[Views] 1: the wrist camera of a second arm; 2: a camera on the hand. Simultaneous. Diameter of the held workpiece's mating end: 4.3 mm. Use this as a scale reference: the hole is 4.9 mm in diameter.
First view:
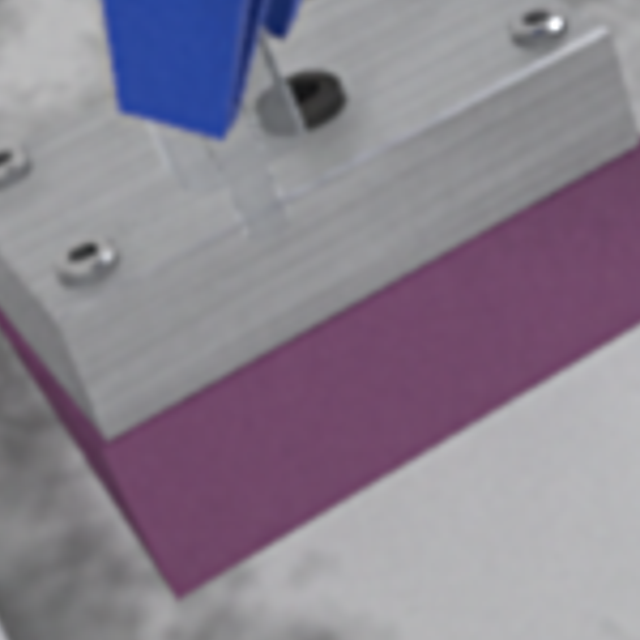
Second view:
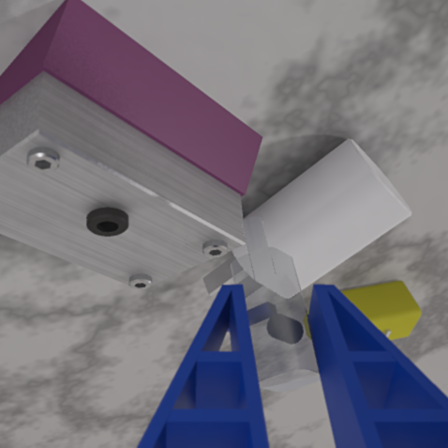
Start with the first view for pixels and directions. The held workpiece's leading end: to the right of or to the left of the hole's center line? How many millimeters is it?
left, 7 mm
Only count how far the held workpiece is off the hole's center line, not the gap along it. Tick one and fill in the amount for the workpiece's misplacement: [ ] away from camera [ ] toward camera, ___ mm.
Toward camera, 31 mm
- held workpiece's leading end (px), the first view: x=268, y=226
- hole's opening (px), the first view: x=296, y=92
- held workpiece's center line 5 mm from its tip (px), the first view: x=250, y=184
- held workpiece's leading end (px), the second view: x=251, y=221
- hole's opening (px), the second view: x=107, y=227
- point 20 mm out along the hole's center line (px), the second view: x=106, y=311
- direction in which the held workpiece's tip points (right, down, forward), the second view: [-0.14, -0.84, 0.52]
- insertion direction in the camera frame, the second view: [-0.04, -0.85, 0.52]
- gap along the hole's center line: 4 mm
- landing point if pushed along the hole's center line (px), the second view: x=249, y=203
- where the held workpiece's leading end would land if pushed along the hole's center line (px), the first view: x=282, y=265
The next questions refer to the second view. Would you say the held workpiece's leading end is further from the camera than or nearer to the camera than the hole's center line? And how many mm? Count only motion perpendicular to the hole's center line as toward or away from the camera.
nearer, 7 mm
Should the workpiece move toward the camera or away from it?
away
